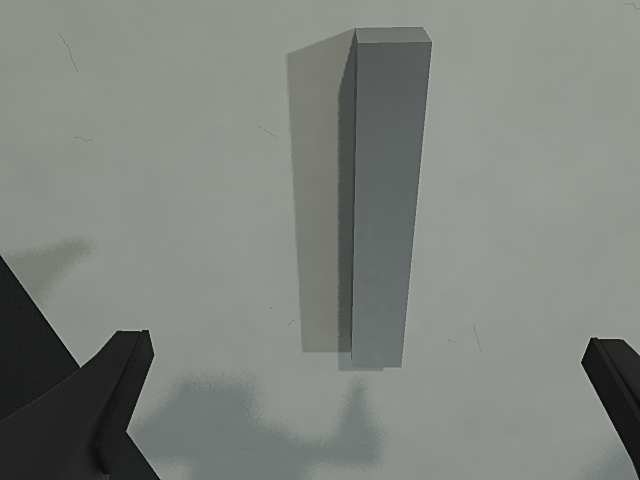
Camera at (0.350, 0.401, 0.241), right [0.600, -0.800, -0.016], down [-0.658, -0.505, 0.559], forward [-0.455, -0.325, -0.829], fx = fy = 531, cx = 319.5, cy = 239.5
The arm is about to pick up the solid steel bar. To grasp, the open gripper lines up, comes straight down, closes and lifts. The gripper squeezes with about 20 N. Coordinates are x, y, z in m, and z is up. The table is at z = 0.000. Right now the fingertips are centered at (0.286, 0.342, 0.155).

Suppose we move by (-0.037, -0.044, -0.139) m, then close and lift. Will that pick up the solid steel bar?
Yes
